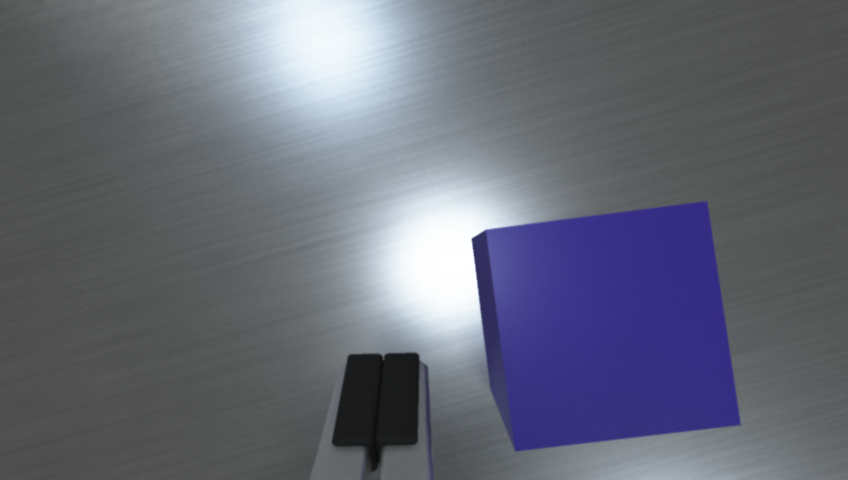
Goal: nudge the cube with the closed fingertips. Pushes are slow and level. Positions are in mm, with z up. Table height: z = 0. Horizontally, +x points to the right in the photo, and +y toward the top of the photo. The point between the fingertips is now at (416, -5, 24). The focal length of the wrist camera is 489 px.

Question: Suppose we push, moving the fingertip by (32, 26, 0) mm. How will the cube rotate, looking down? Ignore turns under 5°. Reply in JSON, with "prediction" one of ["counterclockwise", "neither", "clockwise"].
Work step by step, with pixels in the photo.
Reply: The push goes from (385, 367) to (561, 223).
In the photo, it goes mostly right.
The center of mass is at (579, 313). Projected to the push's height, it's at (590, 317).
The push's line passes above the center of mass.
Pushing right, above the center of mass, turns it clockwise.
Answer: {"prediction": "clockwise"}
